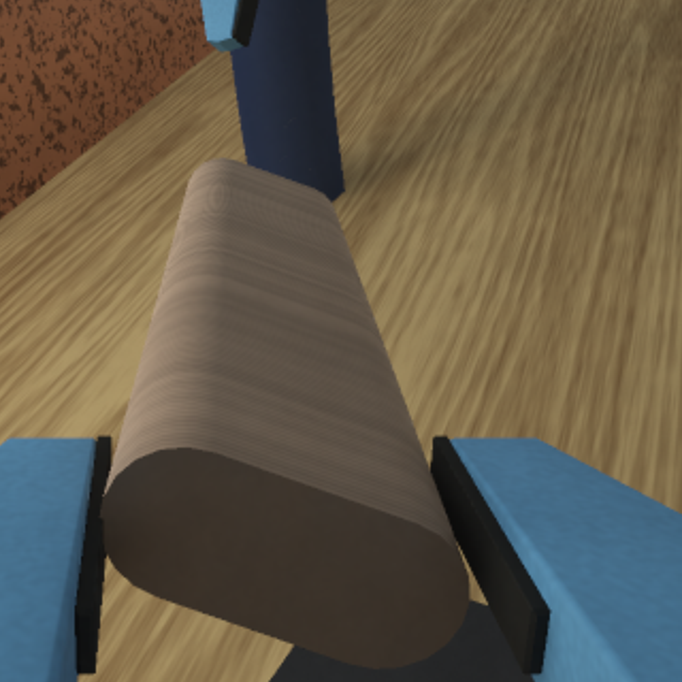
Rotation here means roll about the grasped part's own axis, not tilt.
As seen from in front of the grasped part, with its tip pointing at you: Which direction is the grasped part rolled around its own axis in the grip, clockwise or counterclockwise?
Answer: Counterclockwise
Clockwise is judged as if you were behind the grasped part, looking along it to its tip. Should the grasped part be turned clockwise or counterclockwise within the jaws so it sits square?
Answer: Counterclockwise
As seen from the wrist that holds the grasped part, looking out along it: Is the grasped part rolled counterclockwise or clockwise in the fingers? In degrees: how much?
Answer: Clockwise, 19°
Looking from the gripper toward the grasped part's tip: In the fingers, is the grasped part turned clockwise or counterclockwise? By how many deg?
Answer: Clockwise, 19°
